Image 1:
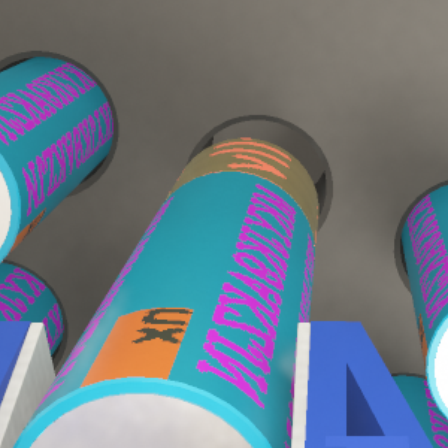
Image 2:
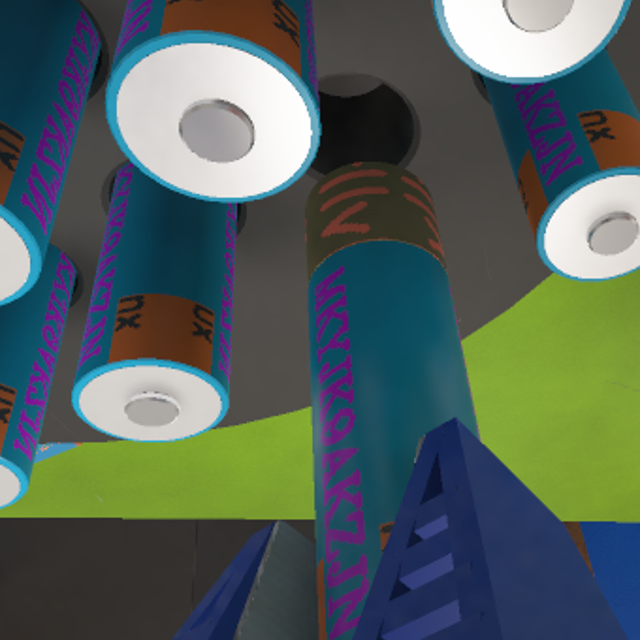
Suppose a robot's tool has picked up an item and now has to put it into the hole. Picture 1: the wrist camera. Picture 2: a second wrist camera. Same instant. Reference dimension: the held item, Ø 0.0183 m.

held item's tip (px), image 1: (246, 208)
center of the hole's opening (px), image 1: (258, 188)
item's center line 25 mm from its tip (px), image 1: (221, 281)
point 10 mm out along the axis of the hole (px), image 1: (251, 208)
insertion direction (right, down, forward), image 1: [0.00, -0.23, 0.97]
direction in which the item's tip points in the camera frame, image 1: [0.00, -0.24, 0.97]
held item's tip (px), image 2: (370, 212)
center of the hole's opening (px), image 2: (352, 134)
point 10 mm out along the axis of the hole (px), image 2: (357, 174)
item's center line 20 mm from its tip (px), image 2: (382, 313)
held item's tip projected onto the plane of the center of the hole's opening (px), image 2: (362, 142)
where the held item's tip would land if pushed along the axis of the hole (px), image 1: (257, 174)
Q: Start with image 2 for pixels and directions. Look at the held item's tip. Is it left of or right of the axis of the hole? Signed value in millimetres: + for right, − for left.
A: 1.3
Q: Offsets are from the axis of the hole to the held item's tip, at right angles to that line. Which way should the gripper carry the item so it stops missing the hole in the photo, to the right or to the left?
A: It should carry it to the left.
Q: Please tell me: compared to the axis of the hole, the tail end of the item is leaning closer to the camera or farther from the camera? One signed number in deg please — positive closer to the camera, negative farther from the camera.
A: 1
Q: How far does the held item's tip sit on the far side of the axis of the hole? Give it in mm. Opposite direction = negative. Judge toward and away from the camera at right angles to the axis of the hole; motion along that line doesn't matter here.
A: 1.5
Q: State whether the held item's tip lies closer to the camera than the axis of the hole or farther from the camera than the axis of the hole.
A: farther
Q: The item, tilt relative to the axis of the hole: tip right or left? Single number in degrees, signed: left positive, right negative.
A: 0
